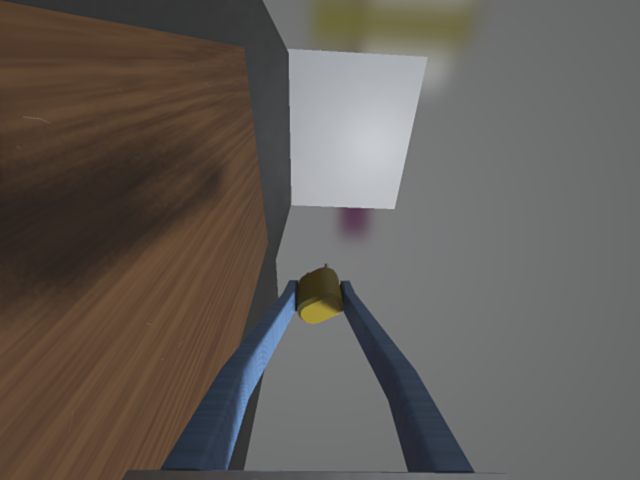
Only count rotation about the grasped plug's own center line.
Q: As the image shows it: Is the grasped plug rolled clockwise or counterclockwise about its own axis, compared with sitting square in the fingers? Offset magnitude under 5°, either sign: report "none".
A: Counterclockwise
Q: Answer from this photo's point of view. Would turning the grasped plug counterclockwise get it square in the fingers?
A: No
